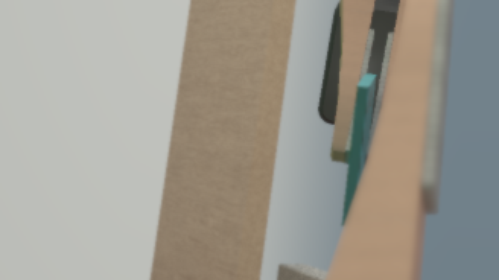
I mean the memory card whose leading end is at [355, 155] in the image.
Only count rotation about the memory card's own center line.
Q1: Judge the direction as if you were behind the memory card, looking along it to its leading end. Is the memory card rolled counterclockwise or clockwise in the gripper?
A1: clockwise

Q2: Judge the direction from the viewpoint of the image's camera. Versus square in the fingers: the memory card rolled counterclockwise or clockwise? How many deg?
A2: 4.2 degrees counterclockwise

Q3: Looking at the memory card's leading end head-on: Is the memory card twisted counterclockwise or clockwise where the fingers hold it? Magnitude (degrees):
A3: 4.2 degrees counterclockwise

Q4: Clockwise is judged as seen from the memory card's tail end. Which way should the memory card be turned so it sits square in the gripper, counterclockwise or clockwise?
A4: counterclockwise
